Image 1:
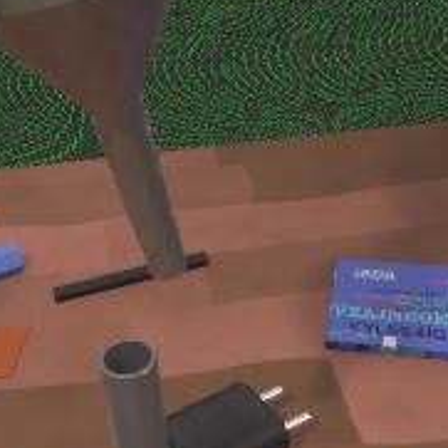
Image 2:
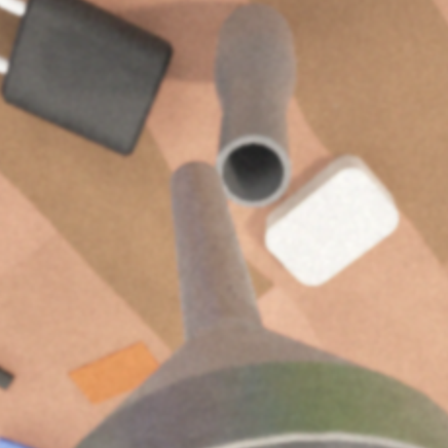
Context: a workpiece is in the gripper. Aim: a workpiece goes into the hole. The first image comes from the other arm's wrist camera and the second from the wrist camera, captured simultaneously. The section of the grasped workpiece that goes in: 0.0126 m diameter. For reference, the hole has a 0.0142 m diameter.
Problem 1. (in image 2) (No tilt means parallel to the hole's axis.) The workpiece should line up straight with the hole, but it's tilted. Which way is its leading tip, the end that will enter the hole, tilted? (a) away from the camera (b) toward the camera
b
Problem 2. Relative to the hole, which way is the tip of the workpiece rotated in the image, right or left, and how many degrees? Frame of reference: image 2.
Left, 9.5 degrees
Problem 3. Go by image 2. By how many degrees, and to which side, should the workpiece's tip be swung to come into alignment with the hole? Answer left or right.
9.5 degrees, right
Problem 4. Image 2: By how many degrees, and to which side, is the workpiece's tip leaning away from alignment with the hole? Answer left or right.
9.5 degrees, left
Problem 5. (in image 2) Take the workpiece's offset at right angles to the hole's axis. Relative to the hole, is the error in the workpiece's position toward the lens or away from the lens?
Toward the lens
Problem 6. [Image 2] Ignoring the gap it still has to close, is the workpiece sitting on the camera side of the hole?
Yes
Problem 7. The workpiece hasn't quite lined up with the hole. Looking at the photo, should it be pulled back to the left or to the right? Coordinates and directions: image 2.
It should be pulled back to the right.
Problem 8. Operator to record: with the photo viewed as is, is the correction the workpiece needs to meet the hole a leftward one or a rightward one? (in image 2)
Rightward
